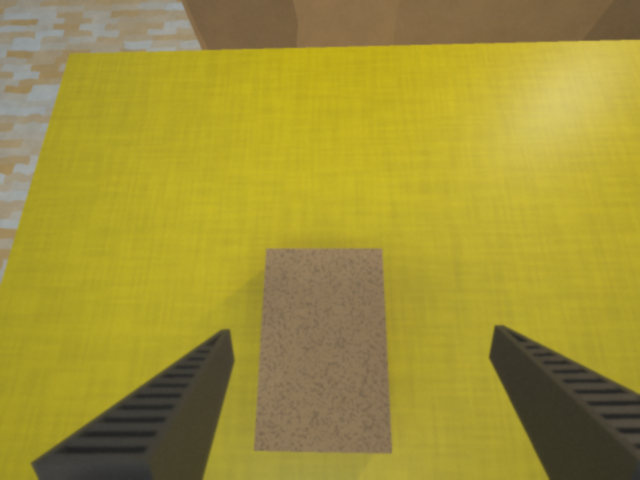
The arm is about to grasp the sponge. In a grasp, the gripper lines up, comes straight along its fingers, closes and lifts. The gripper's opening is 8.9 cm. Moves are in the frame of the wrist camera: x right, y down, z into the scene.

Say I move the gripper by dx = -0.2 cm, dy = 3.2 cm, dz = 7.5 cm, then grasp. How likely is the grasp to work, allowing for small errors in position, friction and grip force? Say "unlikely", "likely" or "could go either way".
could go either way

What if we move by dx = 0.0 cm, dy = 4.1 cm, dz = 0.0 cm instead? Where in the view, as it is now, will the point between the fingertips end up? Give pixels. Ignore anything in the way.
(360, 461)

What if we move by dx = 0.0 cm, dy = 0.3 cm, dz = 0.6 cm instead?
(358, 346)

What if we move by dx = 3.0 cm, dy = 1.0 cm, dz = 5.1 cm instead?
(410, 332)

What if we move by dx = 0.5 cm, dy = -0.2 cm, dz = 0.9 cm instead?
(370, 330)

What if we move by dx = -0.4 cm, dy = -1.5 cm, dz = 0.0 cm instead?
(347, 299)

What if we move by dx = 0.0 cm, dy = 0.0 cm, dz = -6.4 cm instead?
(407, 462)

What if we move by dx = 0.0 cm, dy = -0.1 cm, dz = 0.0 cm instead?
(360, 339)
